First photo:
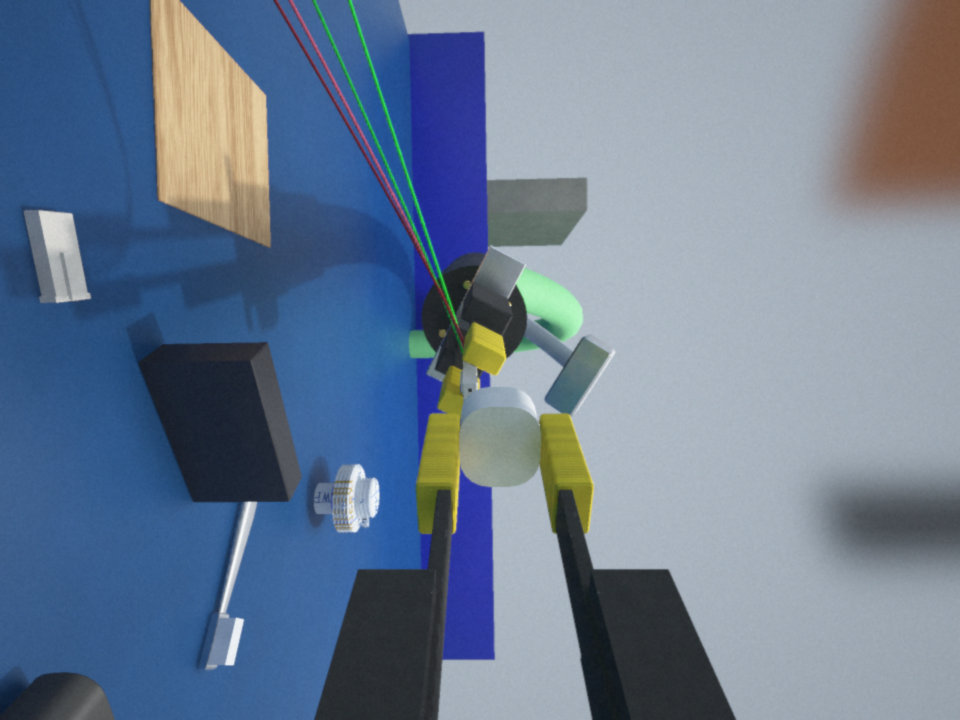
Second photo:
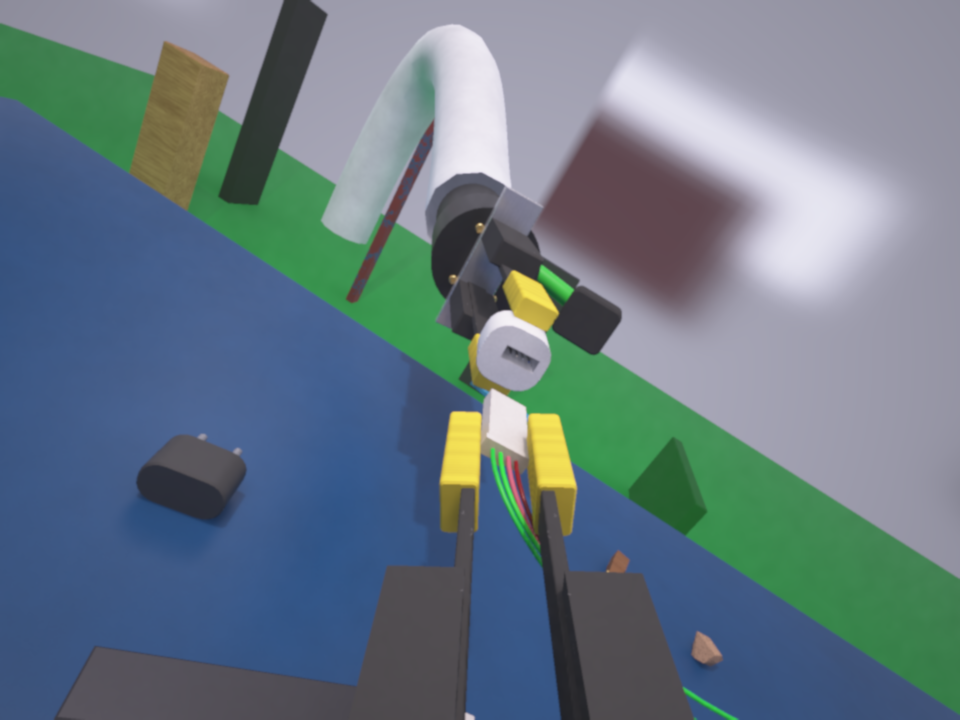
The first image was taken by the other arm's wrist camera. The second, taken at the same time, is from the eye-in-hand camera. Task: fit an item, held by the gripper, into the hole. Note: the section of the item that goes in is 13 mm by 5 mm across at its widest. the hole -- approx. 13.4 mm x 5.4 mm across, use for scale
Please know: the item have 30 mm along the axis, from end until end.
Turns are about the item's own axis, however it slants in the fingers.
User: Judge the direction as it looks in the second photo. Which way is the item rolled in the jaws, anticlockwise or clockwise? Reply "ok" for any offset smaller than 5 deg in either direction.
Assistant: Clockwise
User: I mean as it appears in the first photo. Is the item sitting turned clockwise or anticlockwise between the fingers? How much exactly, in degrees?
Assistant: 30 deg anticlockwise
